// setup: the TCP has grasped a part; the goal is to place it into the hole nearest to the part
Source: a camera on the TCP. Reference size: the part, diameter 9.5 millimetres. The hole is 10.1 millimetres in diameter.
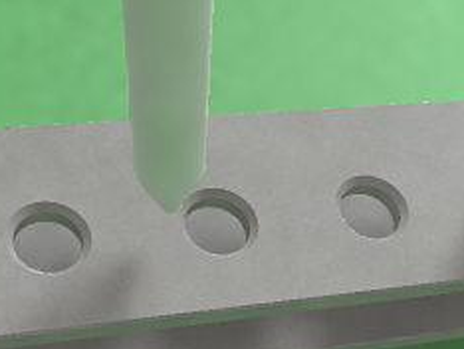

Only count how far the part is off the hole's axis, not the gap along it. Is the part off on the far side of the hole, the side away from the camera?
No

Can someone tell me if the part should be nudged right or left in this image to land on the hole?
It should be nudged right.

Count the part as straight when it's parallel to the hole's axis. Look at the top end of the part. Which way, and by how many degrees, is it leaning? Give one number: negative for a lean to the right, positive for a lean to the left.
+10°
